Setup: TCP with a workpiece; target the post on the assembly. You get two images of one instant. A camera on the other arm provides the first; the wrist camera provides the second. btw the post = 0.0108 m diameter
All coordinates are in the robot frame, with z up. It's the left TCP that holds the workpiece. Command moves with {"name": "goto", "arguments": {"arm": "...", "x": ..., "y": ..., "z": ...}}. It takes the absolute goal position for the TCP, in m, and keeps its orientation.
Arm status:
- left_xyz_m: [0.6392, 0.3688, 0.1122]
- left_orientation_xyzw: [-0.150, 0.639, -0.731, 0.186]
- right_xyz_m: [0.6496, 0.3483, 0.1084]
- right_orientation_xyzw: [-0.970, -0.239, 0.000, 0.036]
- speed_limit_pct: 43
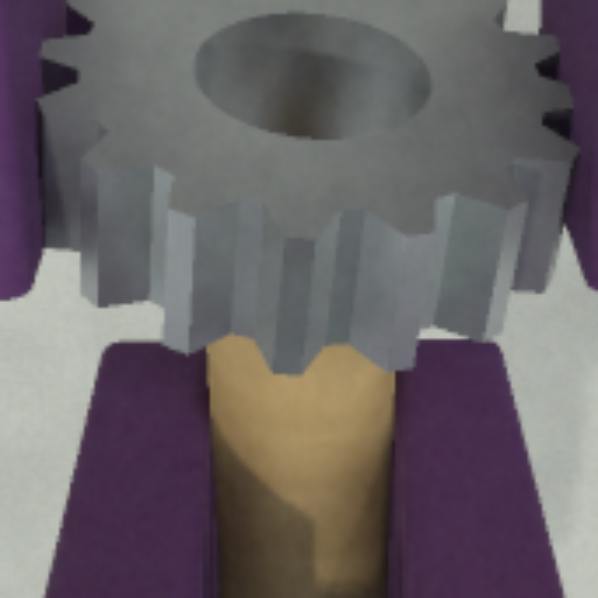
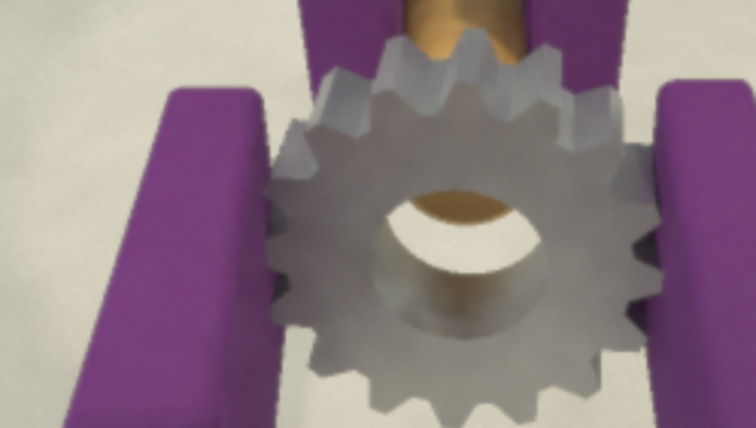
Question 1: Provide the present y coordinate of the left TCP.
0.3688 m
